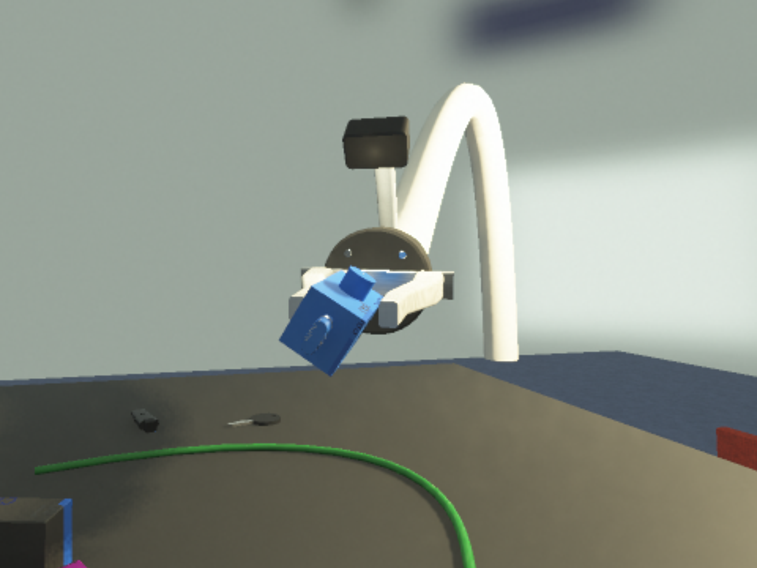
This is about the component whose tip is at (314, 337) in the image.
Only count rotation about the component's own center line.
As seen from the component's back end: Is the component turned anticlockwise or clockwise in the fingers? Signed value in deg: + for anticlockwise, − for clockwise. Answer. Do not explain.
31
